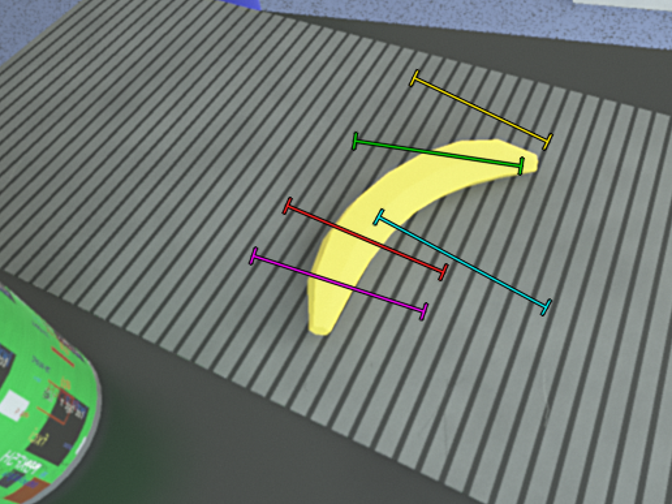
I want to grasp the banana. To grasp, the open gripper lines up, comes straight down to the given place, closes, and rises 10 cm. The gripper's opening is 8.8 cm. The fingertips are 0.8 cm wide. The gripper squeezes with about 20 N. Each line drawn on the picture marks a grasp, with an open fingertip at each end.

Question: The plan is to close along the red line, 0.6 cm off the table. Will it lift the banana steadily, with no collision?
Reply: Yes
